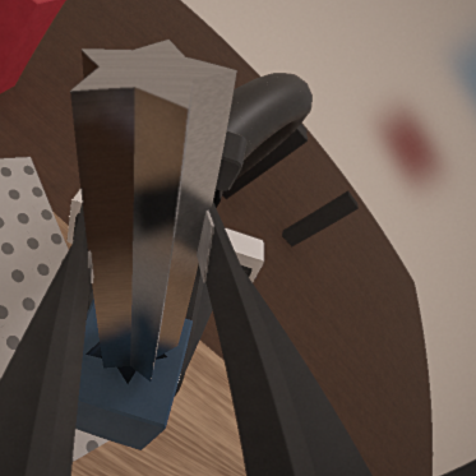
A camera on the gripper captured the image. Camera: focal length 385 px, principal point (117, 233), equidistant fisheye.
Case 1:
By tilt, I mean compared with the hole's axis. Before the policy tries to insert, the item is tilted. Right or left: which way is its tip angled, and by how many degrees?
Right, 7.7 degrees
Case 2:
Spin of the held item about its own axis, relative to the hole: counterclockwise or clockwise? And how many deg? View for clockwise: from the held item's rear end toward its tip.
counterclockwise, 16.6°
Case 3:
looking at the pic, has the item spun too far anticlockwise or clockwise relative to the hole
anticlockwise
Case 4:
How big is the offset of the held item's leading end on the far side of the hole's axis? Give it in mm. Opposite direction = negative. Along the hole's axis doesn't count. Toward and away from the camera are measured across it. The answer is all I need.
-1
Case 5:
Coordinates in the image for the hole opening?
(126, 344)
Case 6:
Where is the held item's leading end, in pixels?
(137, 346)
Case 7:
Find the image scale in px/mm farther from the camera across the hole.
1.7
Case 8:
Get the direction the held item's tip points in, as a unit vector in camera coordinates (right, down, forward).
[0.02, 0.67, 0.75]
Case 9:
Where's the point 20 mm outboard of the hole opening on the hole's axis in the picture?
(133, 326)
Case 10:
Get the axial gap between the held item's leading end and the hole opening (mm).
4 mm
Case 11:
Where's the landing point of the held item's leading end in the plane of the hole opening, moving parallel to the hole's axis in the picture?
(136, 349)
